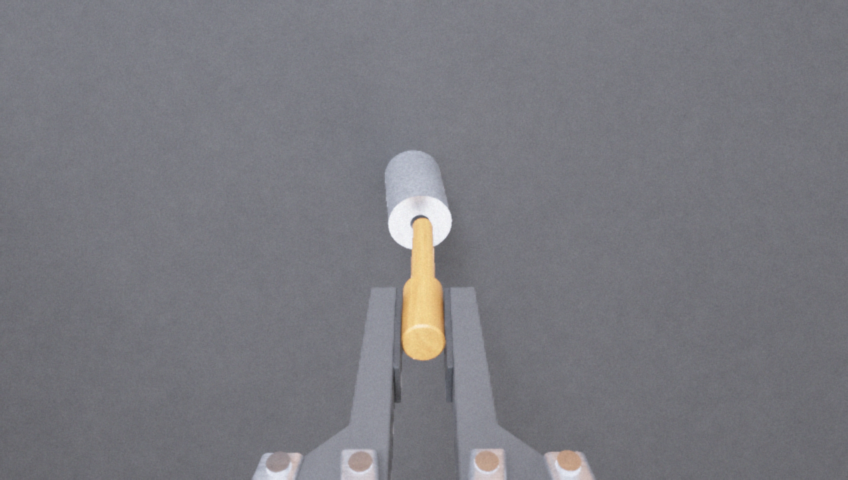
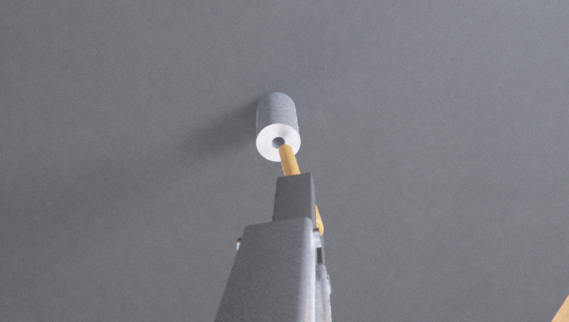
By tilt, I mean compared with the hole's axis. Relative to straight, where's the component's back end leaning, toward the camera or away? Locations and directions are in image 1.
It's leaning toward the camera.
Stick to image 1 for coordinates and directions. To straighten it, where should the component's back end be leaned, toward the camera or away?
It should be leaned away from the camera.
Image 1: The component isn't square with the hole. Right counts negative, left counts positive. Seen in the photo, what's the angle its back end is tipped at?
4°
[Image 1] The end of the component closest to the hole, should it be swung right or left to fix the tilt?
It should be swung left.
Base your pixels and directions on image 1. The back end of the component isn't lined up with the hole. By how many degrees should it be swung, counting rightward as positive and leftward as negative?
+4°
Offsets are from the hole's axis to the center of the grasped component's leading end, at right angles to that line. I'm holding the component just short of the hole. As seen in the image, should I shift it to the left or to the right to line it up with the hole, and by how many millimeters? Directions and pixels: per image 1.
To the left, 0.7 mm
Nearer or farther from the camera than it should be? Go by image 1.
nearer
